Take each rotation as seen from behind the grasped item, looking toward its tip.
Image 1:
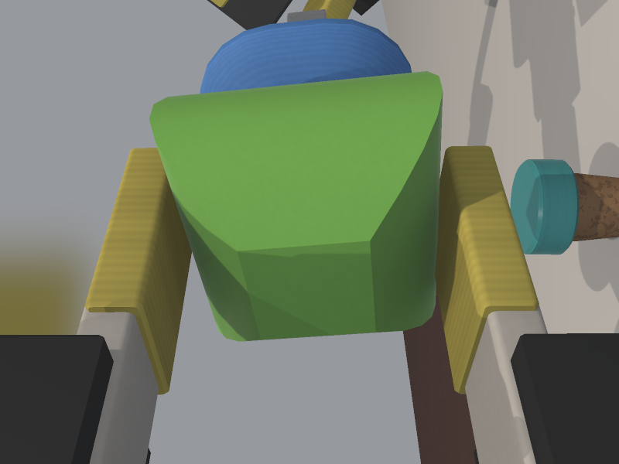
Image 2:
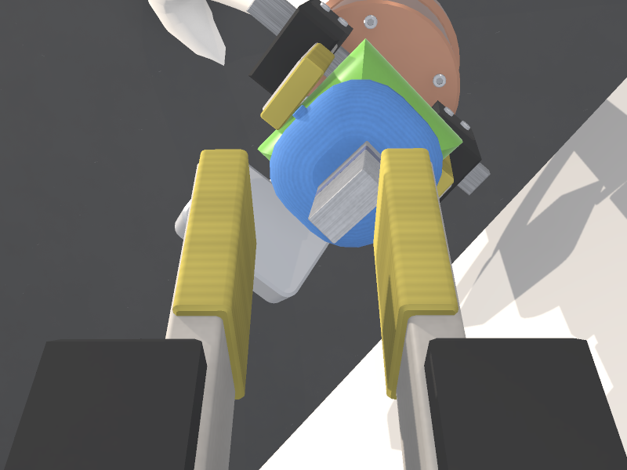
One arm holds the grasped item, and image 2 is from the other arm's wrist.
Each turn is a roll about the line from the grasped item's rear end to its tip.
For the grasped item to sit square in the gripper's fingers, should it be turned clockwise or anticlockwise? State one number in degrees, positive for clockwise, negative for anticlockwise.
6
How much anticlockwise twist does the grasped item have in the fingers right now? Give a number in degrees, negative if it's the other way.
6
